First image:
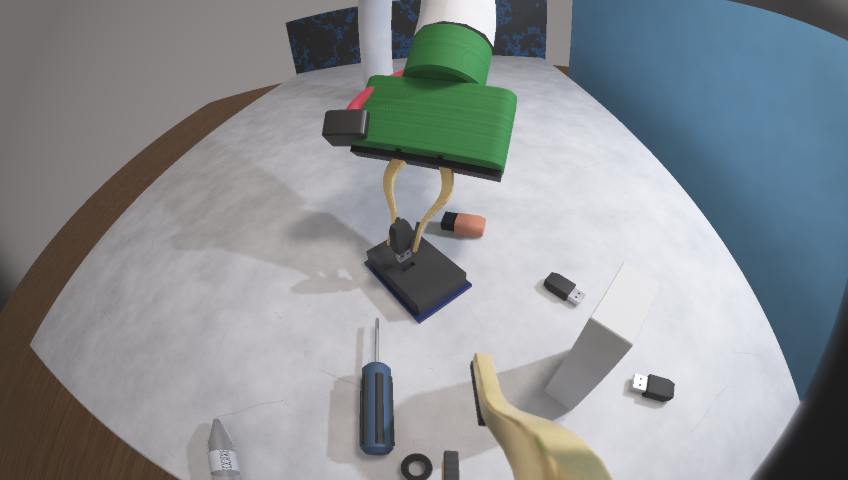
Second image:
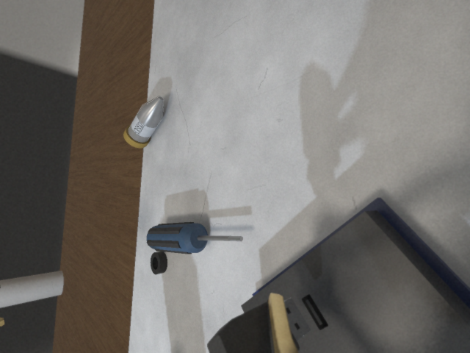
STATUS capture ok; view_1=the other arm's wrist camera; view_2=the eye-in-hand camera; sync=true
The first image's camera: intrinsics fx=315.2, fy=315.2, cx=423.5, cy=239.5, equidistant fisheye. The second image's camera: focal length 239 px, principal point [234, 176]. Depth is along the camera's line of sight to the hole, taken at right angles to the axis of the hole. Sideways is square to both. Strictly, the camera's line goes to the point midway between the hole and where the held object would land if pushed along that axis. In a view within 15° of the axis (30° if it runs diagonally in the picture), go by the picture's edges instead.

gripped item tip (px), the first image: [404, 258]
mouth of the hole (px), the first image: [408, 266]
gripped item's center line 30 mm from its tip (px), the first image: [400, 230]
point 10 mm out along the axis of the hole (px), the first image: [406, 258]
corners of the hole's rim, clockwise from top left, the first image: [400, 268], [412, 261], [415, 264], [403, 271]
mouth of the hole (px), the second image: [314, 311]
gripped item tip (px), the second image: [297, 315]
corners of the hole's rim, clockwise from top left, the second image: [301, 298], [309, 293], [329, 325], [319, 330]
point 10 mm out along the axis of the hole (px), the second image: [301, 320]
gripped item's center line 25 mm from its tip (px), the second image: [252, 344]
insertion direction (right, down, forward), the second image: [0.71, 0.08, 0.70]
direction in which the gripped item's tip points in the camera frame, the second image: [0.72, 0.05, 0.70]
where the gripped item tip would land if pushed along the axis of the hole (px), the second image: [311, 306]
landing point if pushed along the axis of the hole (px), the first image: [406, 267]
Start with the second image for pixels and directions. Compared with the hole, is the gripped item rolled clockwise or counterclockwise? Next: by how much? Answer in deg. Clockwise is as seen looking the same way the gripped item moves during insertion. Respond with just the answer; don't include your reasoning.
counterclockwise, 2 deg
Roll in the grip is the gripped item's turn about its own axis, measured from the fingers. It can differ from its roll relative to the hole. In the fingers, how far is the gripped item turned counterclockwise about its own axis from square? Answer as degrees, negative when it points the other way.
-31
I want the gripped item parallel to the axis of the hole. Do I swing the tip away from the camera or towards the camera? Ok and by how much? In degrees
away, 1 deg
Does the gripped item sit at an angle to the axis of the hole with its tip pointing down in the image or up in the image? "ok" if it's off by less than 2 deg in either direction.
ok
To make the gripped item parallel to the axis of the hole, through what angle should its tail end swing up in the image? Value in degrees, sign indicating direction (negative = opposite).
1
